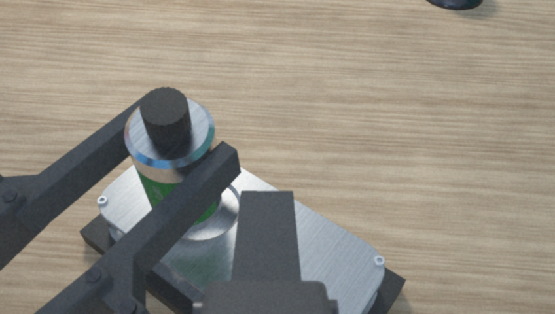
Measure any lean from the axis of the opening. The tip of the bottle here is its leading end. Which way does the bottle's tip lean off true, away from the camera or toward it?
Away

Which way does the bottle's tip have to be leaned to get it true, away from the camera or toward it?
Toward

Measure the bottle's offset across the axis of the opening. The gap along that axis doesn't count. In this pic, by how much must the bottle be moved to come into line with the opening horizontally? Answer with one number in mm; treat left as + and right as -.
-5.9 mm

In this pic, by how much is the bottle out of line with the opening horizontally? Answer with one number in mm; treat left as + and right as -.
+5.9 mm

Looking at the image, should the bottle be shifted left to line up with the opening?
No
